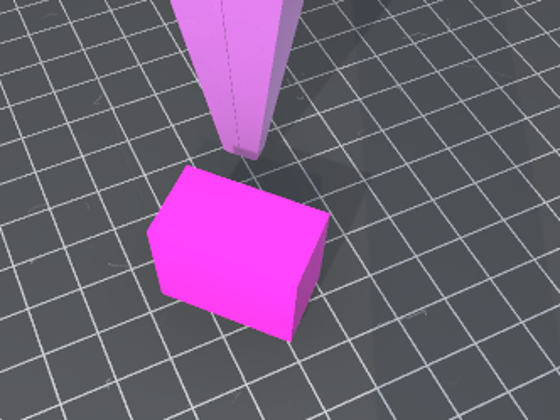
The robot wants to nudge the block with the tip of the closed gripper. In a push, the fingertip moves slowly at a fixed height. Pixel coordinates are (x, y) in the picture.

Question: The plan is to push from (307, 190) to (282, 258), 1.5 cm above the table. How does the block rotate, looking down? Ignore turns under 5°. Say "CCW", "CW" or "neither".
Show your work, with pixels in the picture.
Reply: In the picture, it goes mostly down.
The center of mass is at (240, 256). Projected to the push's height, it's at (240, 262).
The push's line passes right of the center of mass.
Pushing down, right of the center of mass, turns it clockwise.
Answer: CW
